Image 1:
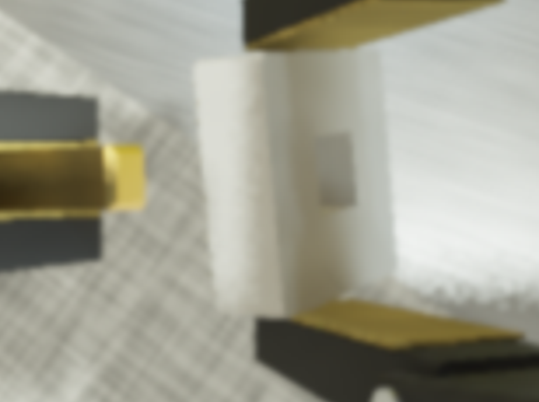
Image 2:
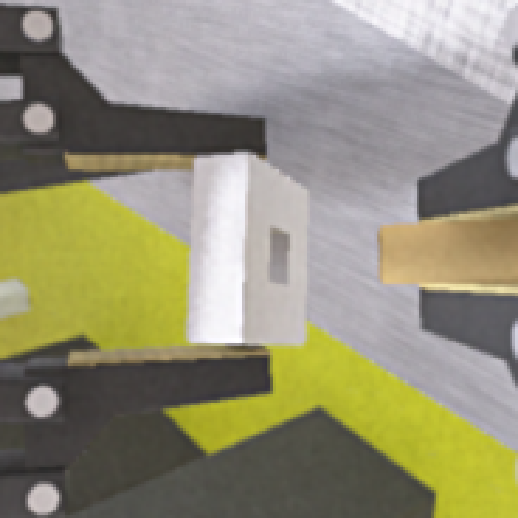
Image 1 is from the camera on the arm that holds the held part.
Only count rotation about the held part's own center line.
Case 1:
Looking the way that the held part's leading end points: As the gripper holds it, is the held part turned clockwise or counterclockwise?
Counterclockwise

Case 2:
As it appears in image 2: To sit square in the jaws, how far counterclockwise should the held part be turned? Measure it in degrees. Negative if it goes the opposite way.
6

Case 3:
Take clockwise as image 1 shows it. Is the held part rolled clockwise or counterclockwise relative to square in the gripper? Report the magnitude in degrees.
Counterclockwise, 6°

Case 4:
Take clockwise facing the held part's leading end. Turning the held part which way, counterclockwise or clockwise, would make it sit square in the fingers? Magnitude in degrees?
Counterclockwise, 6°
